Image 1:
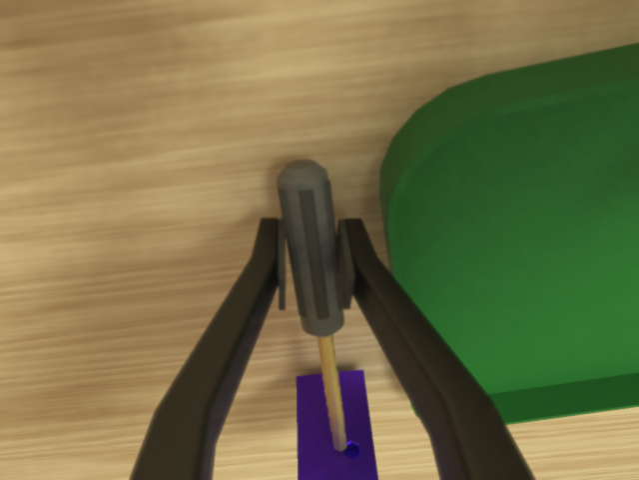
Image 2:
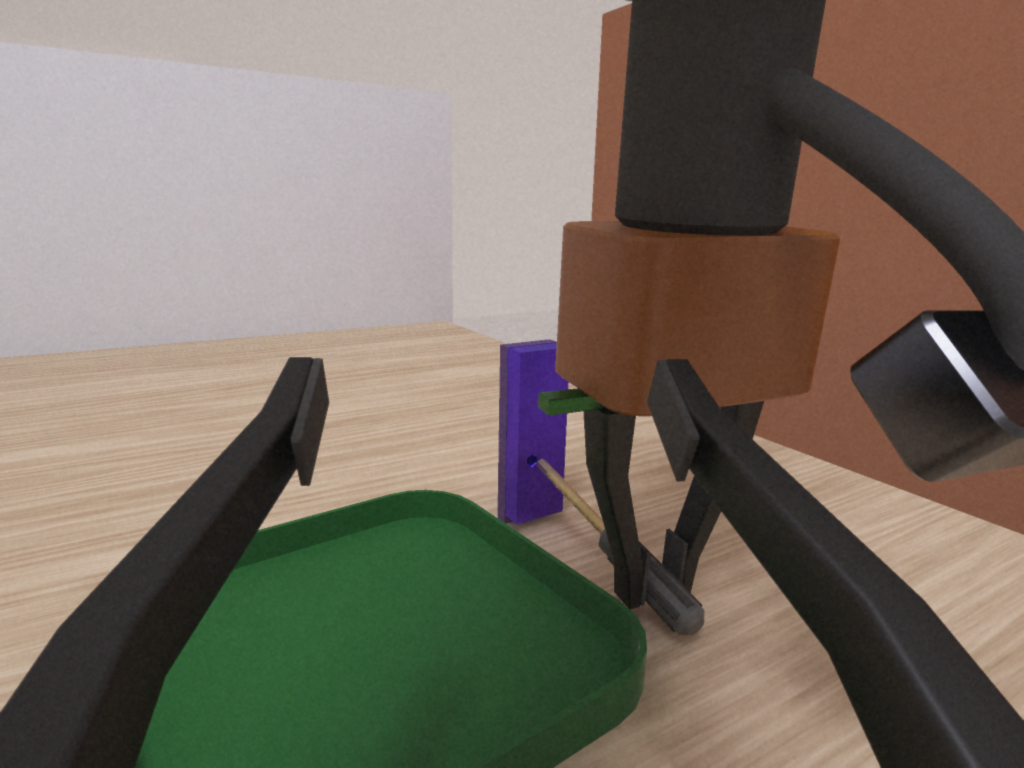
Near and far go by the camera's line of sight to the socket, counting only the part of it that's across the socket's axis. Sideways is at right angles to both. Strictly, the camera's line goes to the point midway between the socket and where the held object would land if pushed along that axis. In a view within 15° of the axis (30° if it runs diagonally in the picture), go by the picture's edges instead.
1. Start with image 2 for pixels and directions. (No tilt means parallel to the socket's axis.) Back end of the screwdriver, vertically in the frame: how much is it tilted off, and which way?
11.2°, down
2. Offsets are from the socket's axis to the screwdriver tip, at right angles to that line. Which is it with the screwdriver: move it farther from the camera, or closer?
Move it closer to the camera, 4.1 mm.
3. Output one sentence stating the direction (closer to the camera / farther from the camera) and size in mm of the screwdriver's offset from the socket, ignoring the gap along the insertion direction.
The screwdriver is 4.1 mm farther from the camera.
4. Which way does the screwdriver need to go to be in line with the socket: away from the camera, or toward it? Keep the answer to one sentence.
It needs to go toward the camera.
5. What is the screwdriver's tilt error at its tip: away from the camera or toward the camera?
The tip is off by 9.7° toward the camera.
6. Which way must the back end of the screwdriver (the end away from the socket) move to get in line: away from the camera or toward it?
Toward it
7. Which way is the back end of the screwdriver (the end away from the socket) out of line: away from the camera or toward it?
Away from the camera
